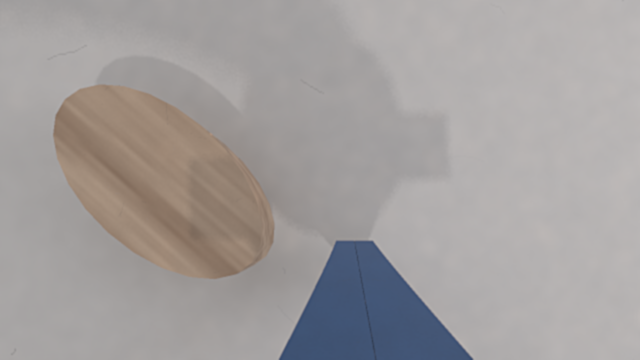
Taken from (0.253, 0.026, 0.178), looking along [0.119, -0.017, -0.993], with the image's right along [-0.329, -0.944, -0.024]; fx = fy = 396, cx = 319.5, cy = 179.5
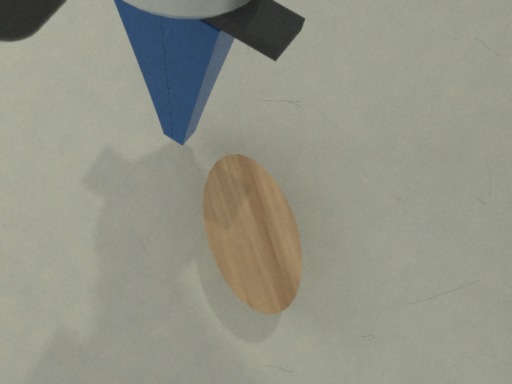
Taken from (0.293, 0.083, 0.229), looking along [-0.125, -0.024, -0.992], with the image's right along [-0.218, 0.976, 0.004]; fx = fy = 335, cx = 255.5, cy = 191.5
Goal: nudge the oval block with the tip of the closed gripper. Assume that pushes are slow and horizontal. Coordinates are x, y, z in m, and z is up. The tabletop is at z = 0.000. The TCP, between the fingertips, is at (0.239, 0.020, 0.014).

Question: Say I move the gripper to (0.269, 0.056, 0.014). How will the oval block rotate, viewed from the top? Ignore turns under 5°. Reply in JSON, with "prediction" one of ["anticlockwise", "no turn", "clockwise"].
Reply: {"prediction": "no turn"}
